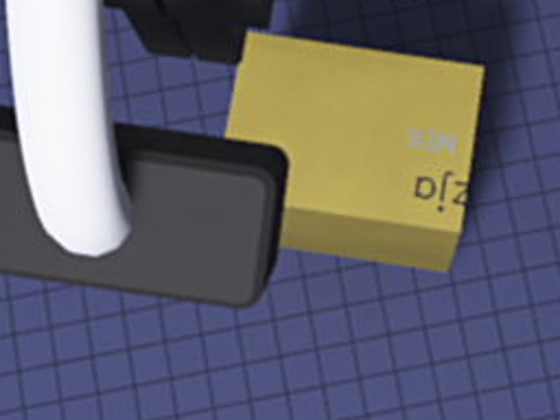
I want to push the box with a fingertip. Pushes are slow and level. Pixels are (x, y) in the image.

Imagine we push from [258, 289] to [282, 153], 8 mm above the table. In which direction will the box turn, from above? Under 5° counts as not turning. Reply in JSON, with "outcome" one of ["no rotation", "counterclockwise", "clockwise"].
{"outcome": "clockwise"}
